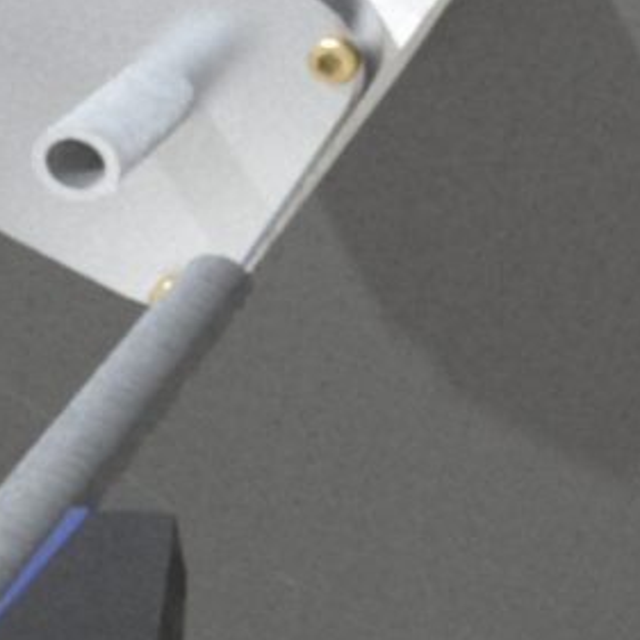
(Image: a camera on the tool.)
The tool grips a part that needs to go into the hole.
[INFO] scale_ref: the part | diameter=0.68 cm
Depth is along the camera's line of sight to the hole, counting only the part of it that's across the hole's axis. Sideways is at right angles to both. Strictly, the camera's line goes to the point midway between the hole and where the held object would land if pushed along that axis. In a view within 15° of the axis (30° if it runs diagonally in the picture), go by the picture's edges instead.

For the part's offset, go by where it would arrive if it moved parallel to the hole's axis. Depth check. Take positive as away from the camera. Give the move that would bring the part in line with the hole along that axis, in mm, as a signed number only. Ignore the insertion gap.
+23.2
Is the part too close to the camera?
Yes.
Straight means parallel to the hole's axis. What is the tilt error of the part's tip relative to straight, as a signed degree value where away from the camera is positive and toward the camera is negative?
-4°
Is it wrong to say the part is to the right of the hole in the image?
No
